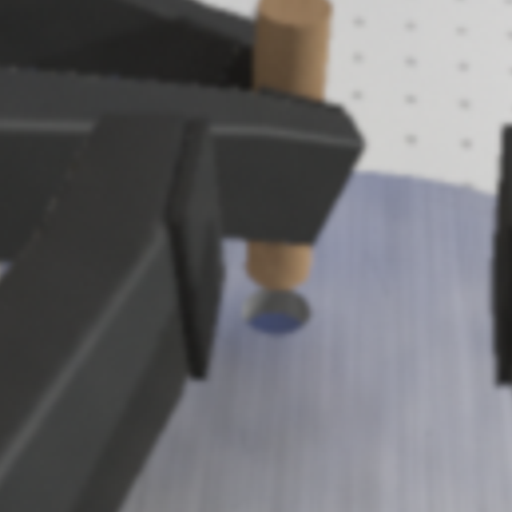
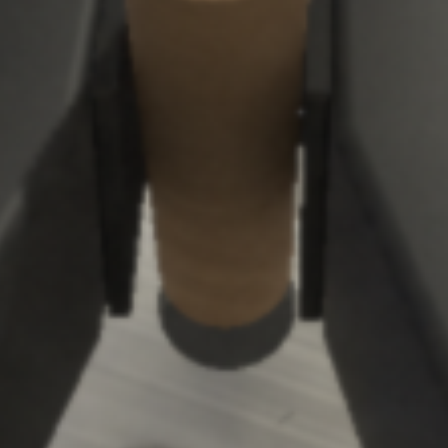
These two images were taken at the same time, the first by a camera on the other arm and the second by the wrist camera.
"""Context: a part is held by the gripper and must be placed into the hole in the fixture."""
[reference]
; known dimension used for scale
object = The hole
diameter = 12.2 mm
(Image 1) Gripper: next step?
It's lined up and straight, so slide it straight in.
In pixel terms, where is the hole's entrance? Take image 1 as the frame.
(276, 310)
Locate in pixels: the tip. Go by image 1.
(277, 268)
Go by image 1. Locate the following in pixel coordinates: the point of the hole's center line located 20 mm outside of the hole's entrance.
(282, 222)
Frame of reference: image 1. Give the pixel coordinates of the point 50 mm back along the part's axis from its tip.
(294, 14)
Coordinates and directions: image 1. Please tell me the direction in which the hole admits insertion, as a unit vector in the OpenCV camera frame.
[-0.11, 0.79, 0.61]
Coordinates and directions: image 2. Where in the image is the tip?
(225, 262)
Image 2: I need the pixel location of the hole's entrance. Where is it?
(227, 302)
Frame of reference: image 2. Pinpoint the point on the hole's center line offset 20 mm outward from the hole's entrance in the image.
(223, 207)
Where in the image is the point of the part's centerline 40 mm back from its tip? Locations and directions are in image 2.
(217, 16)
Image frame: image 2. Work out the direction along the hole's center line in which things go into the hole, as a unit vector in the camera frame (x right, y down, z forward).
[-0.01, 0.49, 0.87]
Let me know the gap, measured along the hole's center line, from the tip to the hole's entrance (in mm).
10.0 mm
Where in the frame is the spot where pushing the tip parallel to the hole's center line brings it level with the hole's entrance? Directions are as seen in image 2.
(227, 306)
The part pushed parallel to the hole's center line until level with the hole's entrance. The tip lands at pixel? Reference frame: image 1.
(274, 310)
